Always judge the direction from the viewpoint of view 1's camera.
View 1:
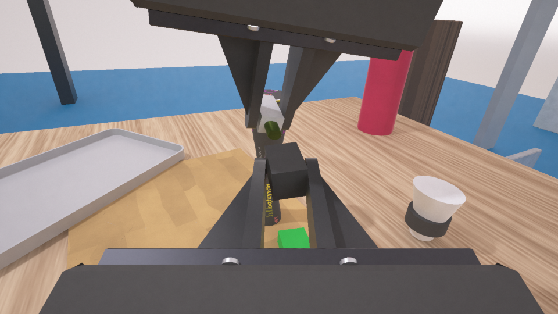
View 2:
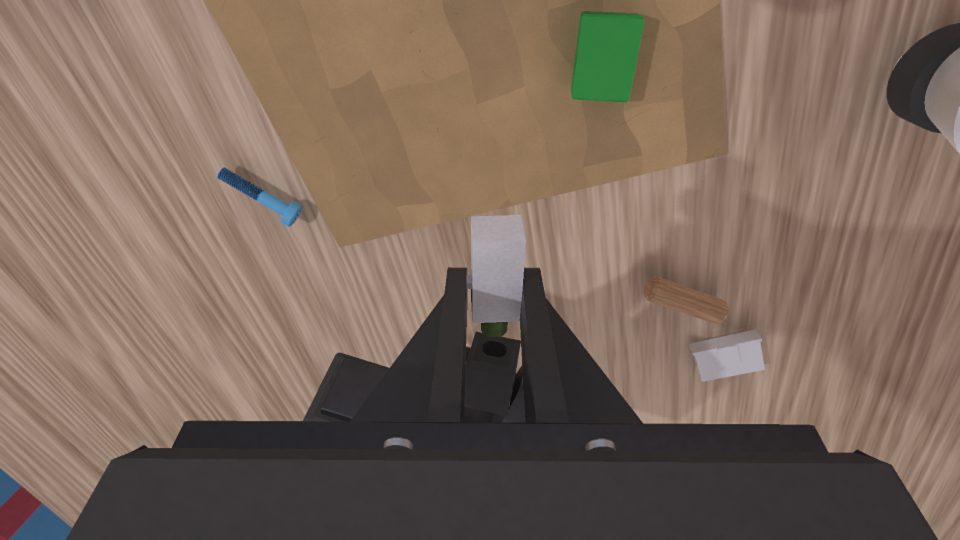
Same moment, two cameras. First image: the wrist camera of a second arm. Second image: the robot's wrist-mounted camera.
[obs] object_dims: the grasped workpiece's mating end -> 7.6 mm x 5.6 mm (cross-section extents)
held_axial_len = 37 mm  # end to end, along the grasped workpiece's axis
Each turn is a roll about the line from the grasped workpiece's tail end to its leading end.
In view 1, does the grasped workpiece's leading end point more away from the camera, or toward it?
Toward
